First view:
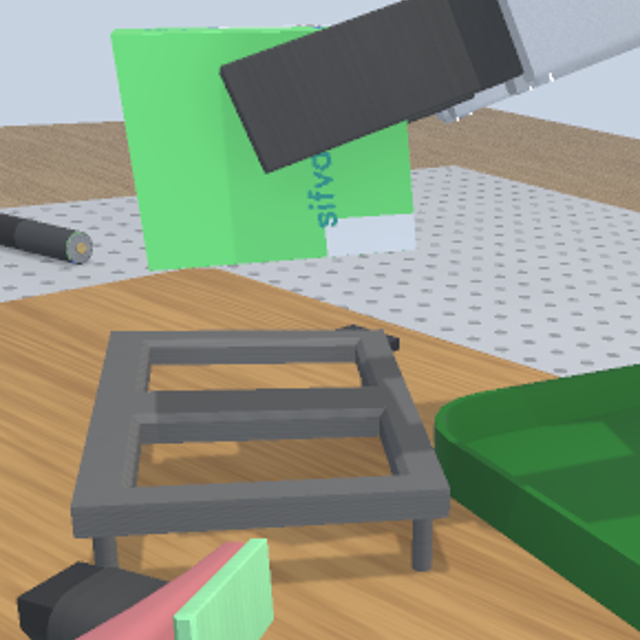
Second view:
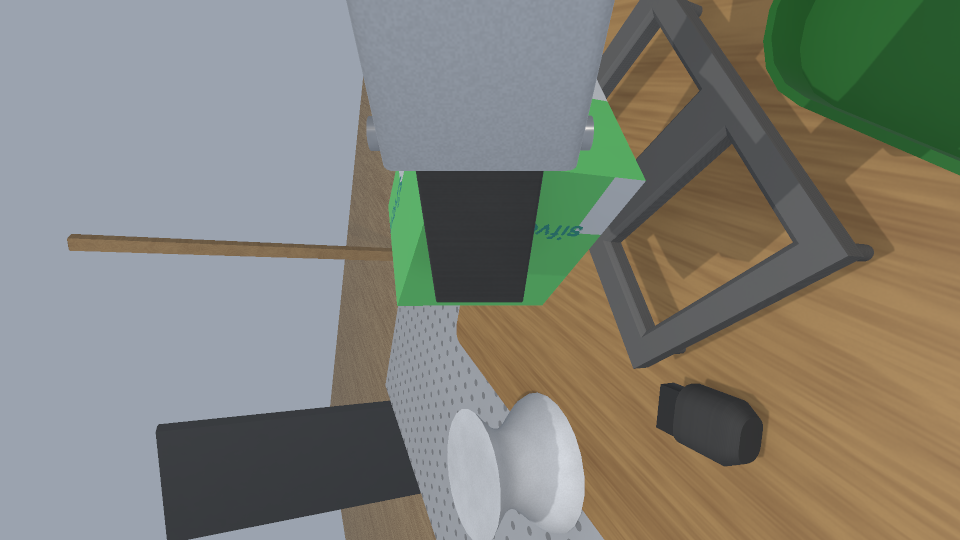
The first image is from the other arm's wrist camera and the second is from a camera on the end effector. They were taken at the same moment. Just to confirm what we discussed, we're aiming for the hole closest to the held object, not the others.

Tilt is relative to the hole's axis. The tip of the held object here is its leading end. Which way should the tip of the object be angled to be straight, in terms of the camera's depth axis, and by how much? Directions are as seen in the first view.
Away from the camera, 3°
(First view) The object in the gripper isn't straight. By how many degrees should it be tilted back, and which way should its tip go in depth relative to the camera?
3°, tip away from the camera
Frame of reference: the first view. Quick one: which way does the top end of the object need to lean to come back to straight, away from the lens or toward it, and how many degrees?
Toward the lens, 3°
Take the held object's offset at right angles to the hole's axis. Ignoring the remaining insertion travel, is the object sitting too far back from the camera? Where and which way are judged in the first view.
Yes.
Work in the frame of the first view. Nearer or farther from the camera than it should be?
farther
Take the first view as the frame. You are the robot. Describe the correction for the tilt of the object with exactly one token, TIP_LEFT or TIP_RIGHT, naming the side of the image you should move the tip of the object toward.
TIP_LEFT
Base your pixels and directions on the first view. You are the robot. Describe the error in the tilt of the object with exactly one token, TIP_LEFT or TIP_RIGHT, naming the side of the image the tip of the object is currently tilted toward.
TIP_RIGHT
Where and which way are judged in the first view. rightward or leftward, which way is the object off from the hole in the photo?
rightward
